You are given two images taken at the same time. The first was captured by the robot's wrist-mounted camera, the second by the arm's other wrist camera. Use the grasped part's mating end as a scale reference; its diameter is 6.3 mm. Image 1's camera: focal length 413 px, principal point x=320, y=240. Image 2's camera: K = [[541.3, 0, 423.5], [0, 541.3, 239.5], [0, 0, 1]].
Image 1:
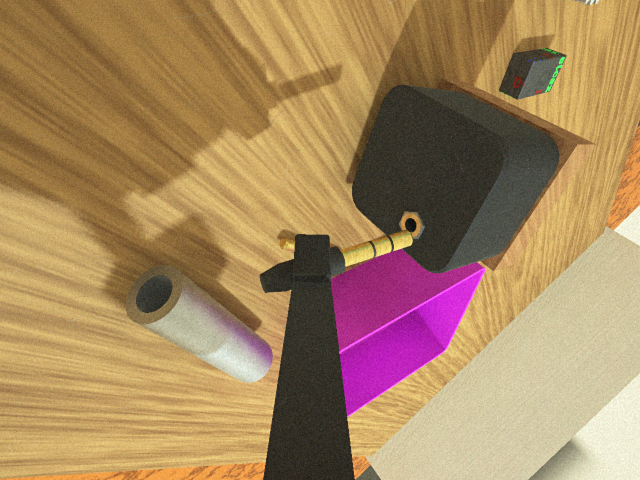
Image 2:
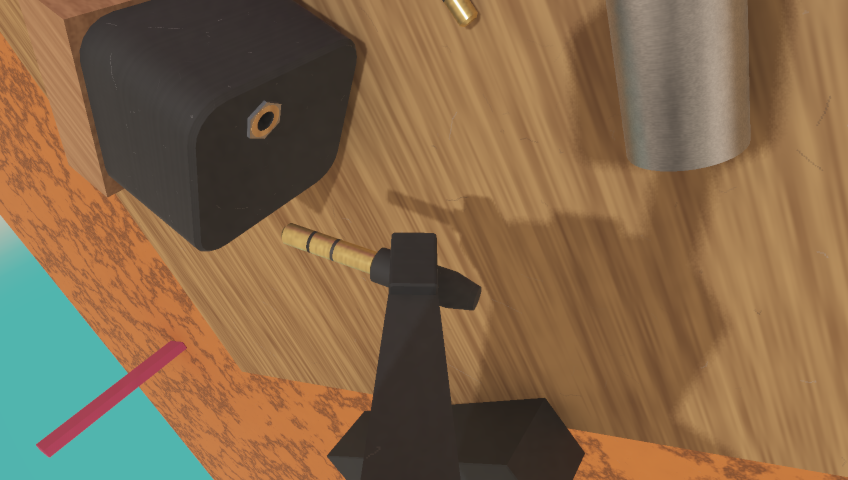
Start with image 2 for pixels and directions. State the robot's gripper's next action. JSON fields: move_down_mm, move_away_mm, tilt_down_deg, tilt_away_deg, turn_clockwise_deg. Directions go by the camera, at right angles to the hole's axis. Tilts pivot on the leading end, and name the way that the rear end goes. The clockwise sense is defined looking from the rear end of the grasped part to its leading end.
{"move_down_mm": -22.3, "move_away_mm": 1.6, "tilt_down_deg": 18, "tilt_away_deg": 8, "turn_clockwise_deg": 0}
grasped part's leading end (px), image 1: x=409, y=237
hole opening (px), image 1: x=410, y=225
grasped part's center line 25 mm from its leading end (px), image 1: x=351, y=255
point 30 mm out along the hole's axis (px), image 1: x=364, y=233
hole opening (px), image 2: x=265, y=121
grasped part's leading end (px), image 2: x=285, y=232
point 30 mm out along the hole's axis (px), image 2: x=340, y=177
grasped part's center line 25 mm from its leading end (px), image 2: x=362, y=259
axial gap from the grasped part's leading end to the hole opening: 28.0 mm
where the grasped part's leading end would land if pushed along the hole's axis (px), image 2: x=216, y=177
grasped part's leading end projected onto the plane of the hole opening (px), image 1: x=452, y=227

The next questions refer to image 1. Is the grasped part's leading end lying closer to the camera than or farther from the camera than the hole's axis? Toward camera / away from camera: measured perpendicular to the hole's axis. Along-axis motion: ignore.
closer

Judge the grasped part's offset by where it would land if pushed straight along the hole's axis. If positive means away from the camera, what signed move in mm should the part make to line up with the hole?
+21.9 mm
